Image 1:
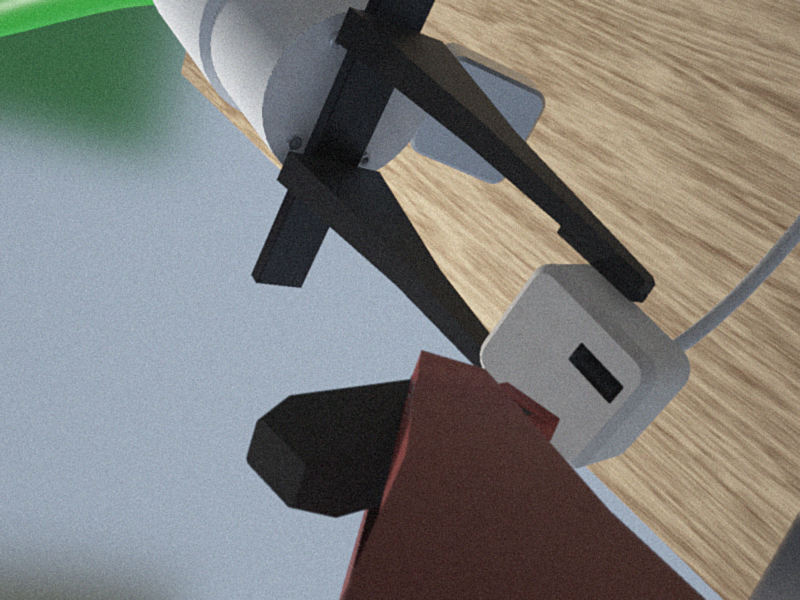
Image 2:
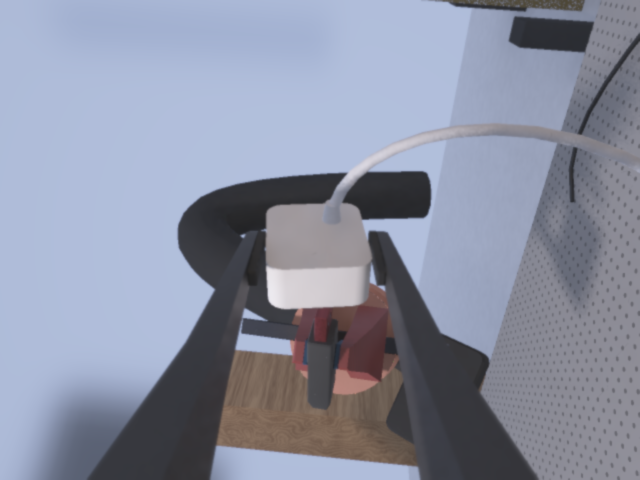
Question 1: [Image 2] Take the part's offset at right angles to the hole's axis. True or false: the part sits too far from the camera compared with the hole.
True
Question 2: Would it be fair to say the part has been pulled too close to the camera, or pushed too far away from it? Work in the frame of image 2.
pushed
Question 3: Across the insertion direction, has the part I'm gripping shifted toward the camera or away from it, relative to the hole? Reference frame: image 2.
It has shifted away from the camera.
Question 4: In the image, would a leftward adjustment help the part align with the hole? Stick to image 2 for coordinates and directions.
No
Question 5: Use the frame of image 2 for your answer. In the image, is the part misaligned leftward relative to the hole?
Yes
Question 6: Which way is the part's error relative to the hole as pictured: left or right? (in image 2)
Left
